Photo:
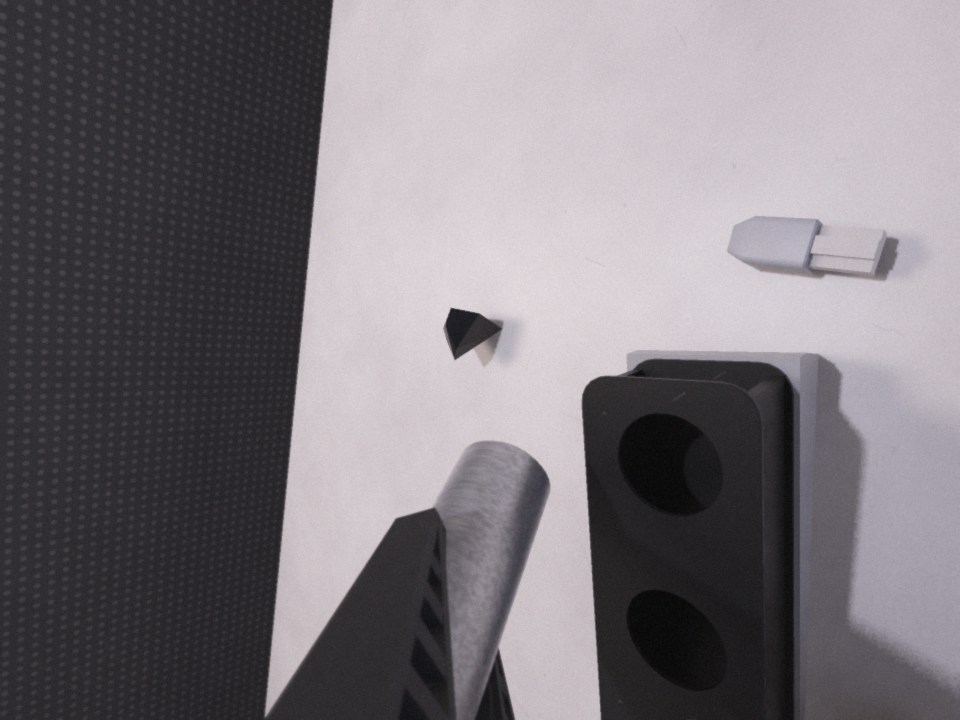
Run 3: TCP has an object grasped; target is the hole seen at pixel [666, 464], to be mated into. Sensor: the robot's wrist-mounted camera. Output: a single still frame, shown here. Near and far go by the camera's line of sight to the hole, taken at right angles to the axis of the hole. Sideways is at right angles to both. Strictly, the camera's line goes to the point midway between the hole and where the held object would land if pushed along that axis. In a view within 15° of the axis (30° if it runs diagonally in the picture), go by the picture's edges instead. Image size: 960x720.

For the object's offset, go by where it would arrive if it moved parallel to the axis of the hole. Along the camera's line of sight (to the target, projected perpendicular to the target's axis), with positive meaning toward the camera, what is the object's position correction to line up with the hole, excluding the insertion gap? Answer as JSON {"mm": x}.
{"mm": 32.7}
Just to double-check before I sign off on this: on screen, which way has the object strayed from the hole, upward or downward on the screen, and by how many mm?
Upward, 19.7 mm
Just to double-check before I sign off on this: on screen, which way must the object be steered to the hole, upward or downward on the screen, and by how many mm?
Downward, 19.7 mm
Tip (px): [505, 471]
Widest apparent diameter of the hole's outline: 115 px
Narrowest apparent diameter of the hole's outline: 92 px
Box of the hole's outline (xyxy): [618, 413, 722, 516]
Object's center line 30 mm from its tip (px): [465, 562]
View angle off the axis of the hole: 30.8 degrees
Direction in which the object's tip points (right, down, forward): [0.36, -0.56, 0.75]
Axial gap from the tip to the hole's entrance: 20.0 mm
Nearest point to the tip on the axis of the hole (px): [630, 491]
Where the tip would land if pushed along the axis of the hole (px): [547, 450]
